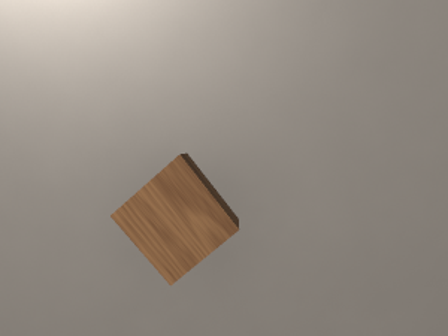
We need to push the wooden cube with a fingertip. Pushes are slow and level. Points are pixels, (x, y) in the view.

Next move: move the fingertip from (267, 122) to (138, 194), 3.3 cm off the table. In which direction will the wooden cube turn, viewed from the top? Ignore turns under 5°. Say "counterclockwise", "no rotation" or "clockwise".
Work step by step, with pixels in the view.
In the view, it goes mostly left.
The center of mass is at (179, 217). Projected to the push's height, it's at (176, 221).
The push's line passes above the center of mass.
Pushing left, above the center of mass, turns it counterclockwise.
Answer: counterclockwise
